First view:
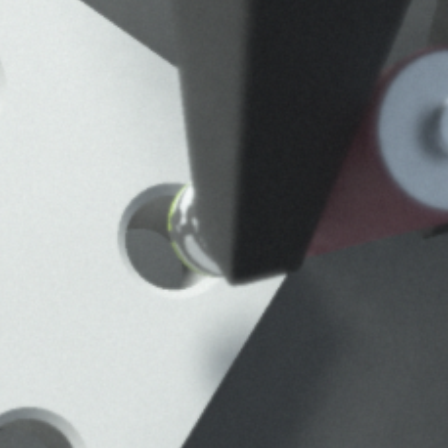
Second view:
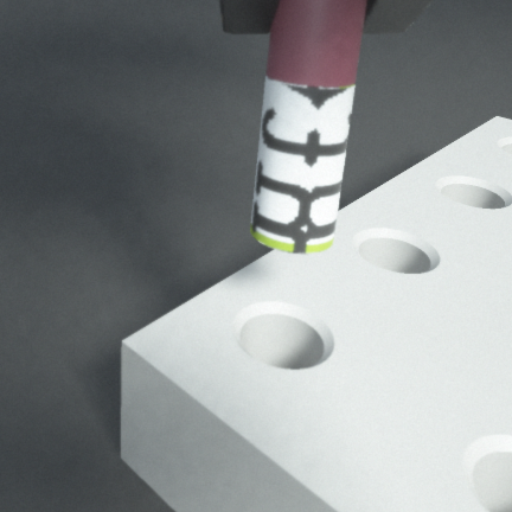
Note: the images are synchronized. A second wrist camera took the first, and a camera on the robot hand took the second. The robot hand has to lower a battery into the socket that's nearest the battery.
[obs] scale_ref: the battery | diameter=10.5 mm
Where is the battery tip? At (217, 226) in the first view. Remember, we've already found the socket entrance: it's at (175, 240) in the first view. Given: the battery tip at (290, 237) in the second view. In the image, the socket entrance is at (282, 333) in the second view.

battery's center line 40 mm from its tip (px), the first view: (419, 144)
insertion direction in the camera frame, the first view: [-0.16, 0.10, 0.98]
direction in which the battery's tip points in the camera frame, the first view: [-0.16, -0.04, 0.99]
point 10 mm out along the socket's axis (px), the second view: (290, 270)
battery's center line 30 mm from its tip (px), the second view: (318, 3)
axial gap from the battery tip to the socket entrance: 13.6 mm
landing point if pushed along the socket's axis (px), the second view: (280, 322)
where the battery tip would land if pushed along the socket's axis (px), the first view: (178, 258)
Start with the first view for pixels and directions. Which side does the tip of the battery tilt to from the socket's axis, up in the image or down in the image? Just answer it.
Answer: up
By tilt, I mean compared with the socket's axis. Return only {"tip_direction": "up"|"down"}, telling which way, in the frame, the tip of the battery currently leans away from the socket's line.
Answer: {"tip_direction": "up"}
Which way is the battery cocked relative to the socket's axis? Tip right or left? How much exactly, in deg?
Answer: left, 0.1 degrees
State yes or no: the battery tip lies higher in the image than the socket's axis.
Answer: no
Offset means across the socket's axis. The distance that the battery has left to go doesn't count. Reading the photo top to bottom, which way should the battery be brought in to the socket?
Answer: Toward the top
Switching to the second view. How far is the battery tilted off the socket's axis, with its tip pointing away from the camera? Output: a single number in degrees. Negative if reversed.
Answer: -7.8
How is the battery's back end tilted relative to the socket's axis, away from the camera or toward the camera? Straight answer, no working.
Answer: away
